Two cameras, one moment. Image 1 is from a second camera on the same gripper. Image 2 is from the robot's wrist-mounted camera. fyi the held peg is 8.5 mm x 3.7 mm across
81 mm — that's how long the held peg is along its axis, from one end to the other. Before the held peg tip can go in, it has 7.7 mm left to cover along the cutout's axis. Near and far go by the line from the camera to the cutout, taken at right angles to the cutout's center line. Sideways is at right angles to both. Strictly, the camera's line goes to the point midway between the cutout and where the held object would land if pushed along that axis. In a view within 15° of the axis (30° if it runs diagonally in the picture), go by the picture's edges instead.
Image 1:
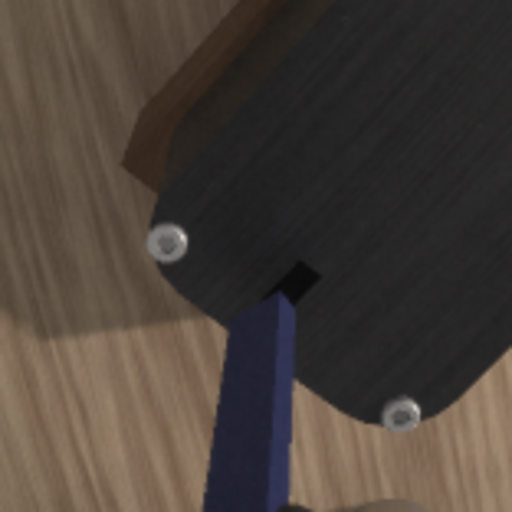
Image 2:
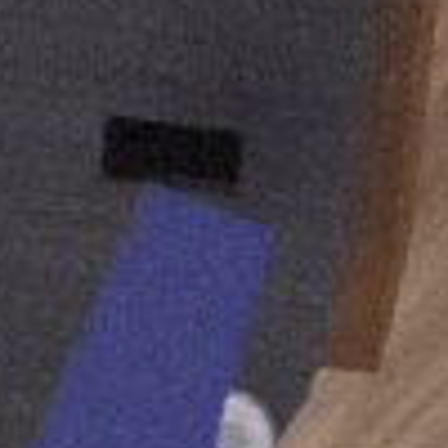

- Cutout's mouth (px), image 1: [290, 289]
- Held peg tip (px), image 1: [262, 315]
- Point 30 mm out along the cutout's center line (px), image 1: [296, 381]
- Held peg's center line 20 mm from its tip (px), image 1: [256, 381]
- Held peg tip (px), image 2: [200, 232]
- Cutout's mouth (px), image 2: [171, 156]
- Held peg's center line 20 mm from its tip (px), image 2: [164, 334]
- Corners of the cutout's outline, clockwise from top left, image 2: [105, 113], [243, 132], [237, 197], [100, 179]
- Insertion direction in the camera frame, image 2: [0.04, -0.38, 0.92]
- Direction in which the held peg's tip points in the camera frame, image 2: [0.01, -0.40, 0.92]
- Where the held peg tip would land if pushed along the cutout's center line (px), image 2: [216, 201]
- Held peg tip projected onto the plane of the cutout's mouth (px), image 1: [262, 293]
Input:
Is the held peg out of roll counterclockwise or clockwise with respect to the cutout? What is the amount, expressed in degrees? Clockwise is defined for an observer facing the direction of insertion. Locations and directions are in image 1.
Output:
15 deg clockwise
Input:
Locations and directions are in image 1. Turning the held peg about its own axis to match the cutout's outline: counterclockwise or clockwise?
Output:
Counterclockwise
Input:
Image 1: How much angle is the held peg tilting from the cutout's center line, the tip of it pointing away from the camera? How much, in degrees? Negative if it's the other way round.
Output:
-1
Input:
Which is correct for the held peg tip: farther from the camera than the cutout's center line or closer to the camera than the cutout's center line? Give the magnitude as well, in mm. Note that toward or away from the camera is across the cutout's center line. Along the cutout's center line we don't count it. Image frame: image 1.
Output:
0.6 mm farther
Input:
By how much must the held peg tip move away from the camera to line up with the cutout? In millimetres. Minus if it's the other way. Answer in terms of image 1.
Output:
-0.6
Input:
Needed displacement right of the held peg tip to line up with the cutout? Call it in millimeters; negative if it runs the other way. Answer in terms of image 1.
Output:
4.1
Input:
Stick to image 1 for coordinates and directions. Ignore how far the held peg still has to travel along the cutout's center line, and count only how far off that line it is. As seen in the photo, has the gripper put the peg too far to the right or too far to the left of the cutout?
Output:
It has put it too far to the left.
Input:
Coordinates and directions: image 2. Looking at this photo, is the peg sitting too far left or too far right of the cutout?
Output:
It's sitting too far right.
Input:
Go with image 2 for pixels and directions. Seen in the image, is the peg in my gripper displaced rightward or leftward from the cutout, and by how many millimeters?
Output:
Rightward, 4.0 mm
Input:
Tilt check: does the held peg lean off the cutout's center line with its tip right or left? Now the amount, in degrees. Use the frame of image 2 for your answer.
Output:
2 deg left
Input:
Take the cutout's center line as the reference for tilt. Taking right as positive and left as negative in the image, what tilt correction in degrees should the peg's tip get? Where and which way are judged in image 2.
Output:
2°
